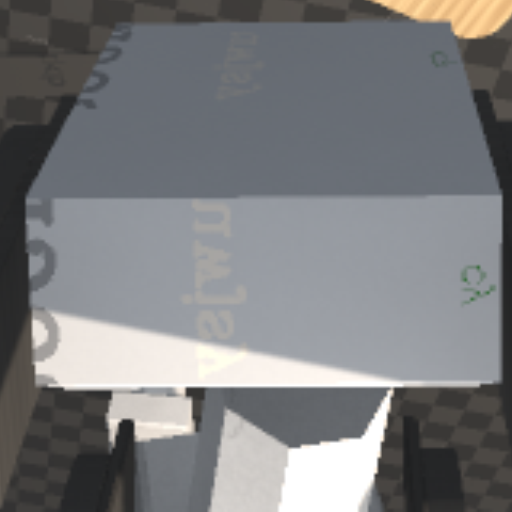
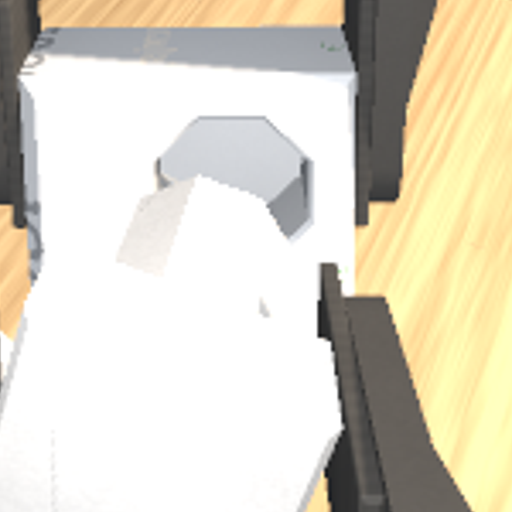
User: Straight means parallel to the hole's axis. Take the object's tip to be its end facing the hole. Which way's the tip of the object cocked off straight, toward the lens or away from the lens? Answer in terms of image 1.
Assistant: Toward

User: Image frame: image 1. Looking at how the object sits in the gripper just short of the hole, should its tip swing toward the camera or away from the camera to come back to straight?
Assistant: Its tip should swing 7° away from the camera.

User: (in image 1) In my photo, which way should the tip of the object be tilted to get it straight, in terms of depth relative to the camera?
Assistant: Away from the camera

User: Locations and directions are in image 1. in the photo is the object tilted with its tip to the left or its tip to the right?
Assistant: right

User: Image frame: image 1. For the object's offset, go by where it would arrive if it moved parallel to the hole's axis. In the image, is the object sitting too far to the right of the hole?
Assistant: No

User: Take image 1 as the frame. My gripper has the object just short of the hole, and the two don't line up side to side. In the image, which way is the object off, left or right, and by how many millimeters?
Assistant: Left, 3.1 mm

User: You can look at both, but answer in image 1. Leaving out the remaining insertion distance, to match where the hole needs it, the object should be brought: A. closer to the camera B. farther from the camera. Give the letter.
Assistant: A

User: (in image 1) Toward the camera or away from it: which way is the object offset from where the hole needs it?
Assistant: Away

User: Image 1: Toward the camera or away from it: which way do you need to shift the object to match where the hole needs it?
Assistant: Toward
